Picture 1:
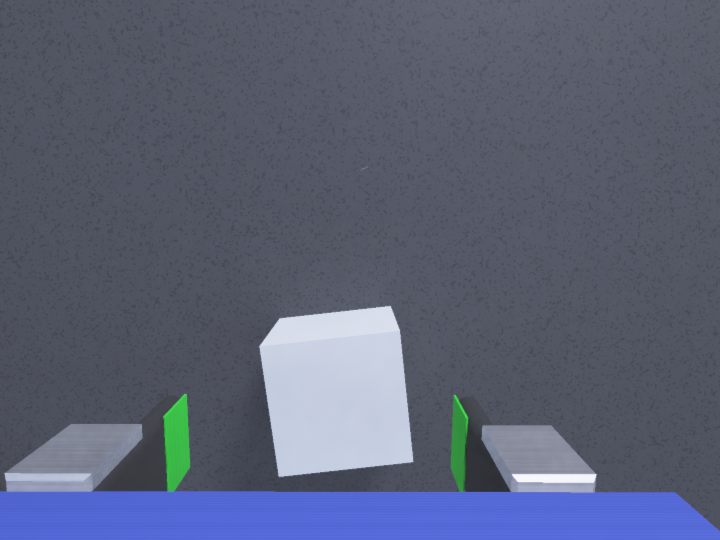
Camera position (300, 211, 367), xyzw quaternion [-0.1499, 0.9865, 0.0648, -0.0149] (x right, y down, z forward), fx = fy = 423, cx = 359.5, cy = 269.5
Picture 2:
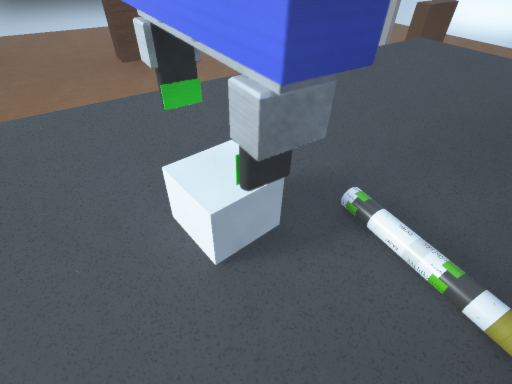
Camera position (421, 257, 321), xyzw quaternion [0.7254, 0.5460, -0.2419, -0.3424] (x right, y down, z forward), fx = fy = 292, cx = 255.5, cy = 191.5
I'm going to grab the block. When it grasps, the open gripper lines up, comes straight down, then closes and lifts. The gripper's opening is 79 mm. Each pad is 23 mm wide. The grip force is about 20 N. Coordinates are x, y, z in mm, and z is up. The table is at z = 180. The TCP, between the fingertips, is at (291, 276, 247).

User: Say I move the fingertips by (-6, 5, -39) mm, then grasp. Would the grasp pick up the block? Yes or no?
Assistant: Yes
